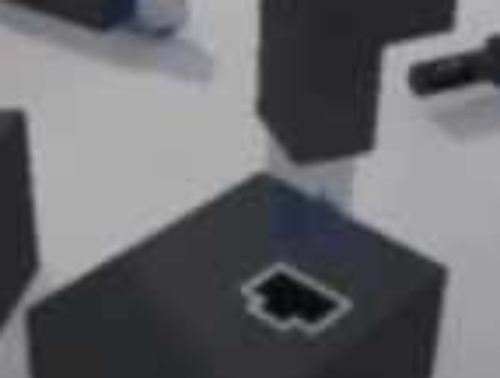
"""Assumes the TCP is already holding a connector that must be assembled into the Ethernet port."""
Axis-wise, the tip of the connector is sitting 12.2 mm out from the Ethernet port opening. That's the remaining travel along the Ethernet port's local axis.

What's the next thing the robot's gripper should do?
Turn the connector 27 degrees anticlockwise, as seen from its back end. Move the connector 1.0 mm to the left. Then slide it straight in.
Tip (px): [308, 229]
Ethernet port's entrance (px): [296, 297]
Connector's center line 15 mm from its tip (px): [314, 133]
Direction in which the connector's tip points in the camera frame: [-0.08, 0.83, 0.55]
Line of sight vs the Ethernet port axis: 51 degrees
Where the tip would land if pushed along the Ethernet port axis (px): [303, 299]
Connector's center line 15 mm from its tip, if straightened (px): [315, 135]
